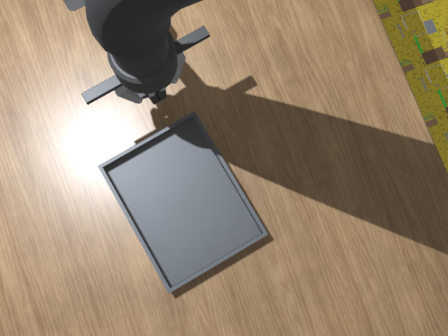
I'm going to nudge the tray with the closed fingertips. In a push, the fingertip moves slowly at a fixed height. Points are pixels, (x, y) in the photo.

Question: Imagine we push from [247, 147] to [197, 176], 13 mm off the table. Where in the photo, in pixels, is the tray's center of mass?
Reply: [182, 200]

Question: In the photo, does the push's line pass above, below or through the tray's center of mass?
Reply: Above it

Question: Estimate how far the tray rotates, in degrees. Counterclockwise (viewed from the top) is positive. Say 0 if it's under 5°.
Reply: 6
